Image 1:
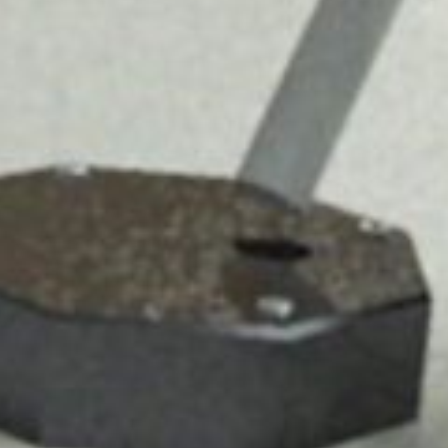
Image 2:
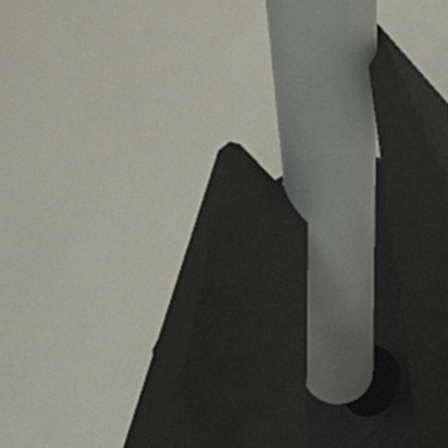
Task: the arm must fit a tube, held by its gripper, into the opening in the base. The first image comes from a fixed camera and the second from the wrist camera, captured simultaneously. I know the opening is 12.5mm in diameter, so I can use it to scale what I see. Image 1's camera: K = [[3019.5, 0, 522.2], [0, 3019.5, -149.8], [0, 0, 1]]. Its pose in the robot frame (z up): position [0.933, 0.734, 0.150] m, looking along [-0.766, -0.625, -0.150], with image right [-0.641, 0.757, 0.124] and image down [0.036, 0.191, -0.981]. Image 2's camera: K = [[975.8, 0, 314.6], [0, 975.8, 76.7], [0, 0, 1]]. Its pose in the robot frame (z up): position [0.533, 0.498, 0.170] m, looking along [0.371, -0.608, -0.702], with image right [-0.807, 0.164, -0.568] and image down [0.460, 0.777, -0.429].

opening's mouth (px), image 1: (272, 248)
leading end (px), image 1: (268, 198)
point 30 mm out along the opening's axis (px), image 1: (295, 53)
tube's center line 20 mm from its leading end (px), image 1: (323, 80)
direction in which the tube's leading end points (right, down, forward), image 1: [-0.38, 0.85, -0.36]
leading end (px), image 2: (337, 370)
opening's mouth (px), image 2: (369, 380)
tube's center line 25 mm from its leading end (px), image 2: (334, 294)
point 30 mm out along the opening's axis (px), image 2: (267, 340)
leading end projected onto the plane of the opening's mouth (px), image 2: (361, 379)
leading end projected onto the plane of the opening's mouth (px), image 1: (262, 249)

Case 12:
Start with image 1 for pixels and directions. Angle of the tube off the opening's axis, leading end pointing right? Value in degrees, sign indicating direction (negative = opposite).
-18

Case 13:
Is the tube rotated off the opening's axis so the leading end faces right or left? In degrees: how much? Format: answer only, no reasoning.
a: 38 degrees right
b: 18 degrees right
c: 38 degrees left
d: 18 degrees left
d

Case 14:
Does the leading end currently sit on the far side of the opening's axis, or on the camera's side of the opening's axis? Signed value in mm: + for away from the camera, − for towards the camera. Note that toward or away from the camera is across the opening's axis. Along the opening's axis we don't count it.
-0.6

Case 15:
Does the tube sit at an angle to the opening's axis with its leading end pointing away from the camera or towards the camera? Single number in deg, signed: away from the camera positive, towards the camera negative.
-30

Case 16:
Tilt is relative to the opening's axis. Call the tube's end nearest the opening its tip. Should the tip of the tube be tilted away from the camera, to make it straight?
Yes

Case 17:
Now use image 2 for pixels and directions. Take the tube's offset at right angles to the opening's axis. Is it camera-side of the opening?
No.

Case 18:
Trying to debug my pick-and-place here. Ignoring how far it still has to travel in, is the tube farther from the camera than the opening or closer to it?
Farther

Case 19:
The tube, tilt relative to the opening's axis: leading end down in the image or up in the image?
down

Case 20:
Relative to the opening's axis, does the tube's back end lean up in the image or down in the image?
up
